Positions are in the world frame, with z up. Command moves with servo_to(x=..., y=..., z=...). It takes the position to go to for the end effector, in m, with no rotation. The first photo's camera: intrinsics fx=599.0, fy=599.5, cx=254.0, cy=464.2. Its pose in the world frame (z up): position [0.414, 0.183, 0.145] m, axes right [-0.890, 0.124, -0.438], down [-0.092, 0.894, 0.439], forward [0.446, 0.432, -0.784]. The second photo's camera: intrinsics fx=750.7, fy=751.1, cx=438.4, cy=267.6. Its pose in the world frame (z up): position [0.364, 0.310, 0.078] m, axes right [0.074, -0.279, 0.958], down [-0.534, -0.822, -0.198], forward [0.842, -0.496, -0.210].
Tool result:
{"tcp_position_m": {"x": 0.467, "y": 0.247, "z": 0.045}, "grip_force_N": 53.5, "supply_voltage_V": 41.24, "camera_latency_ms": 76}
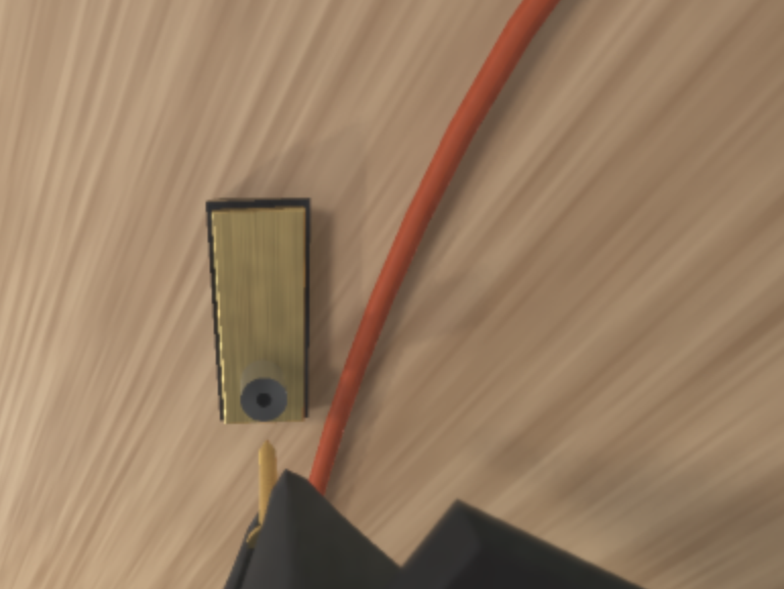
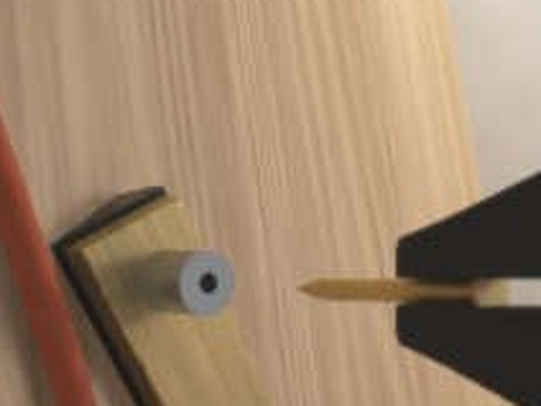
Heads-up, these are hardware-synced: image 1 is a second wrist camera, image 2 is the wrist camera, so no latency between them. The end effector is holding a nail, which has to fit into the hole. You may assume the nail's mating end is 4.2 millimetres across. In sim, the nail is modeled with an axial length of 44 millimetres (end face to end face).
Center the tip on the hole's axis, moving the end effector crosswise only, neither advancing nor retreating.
servo_to(x=0.467, y=0.247, z=0.045)

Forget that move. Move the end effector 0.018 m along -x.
servo_to(x=0.449, y=0.247, z=0.045)
